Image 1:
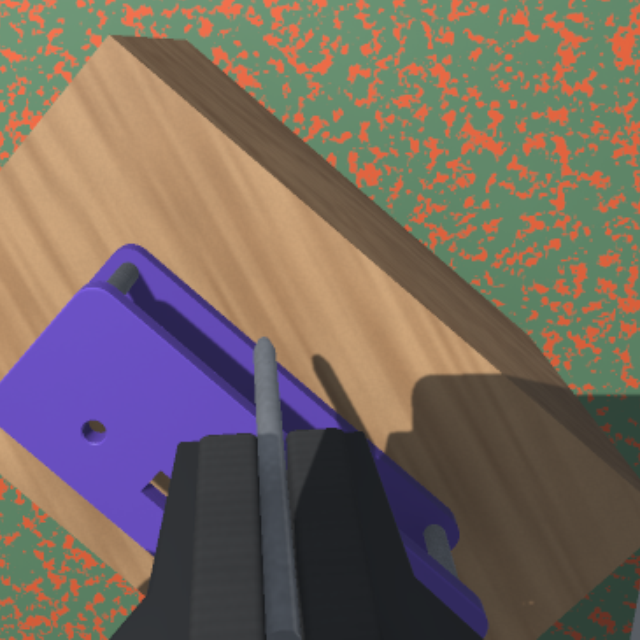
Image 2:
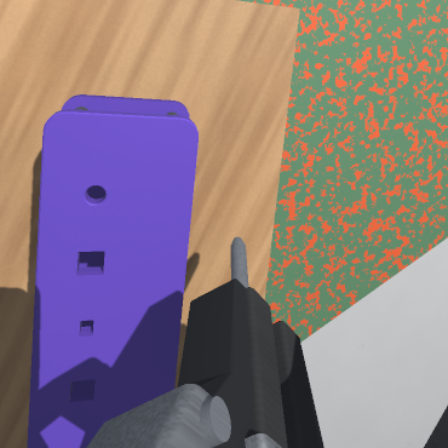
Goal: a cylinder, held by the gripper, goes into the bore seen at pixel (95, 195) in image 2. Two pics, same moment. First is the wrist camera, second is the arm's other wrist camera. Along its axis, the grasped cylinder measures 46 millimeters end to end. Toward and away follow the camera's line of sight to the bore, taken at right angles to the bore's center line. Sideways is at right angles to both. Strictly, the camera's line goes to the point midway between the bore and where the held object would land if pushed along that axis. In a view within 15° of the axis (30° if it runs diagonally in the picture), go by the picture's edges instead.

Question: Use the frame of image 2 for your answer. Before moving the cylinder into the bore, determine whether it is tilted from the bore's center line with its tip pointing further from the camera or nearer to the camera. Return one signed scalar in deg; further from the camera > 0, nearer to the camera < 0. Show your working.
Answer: Tip at [237, 240]
10 mm back along its center line: [239, 270]
If it were straight, that would be at [246, 260]
The difference has a component of 9.0 px further from the camera
At about 3.67 px/mm, that's 9.0 / 3.67 = 2.5 mm
Its rear end leans asin(2.5 / 10) = 14° that way, so its tip points nearer to the camera
So: -14
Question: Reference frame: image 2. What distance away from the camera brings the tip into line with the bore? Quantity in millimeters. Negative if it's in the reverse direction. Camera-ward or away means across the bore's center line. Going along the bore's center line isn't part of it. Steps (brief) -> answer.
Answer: Image 2: tip at [237, 240], bore at [95, 195]
Image 1: tip at [263, 341], bore at [93, 432]
Let g be the gap along the axis, d the offset away from image 2's camera, and s the offset to the right in image 2
s ≈ 34.2 mm
In image 2 it looks 4.4 mm out along the axis: 0.4 g + 0.84 d - 0.36 s = 4.4
In image 1 it looks -26.1 mm out along the axis: 0.63 g - 0.77 s = -26.1
Solving: g = 0.4 mm, d = 19.7 mm
So: -19.7
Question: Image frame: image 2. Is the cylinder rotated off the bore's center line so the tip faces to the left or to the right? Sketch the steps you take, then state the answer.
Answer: Tip at [237, 240]
10 mm back along its center line: [239, 270]
If it were straight, that would be at [246, 260]
The difference has a component of 8.0 px to the left
At about 3.99 px/mm, that's 8.0 / 3.99 = 2.0 mm
Its rear end leans asin(2.0 / 10) = 12° that way, so its tip points to the right
So: Right
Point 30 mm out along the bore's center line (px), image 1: [20, 565]
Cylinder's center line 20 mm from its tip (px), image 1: [270, 437]
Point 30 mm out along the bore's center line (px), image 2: [75, 264]
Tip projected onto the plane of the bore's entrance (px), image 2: [237, 239]
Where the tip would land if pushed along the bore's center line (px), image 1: [264, 340]
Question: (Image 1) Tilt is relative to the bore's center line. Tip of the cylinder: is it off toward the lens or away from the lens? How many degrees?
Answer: Toward the lens, 14°
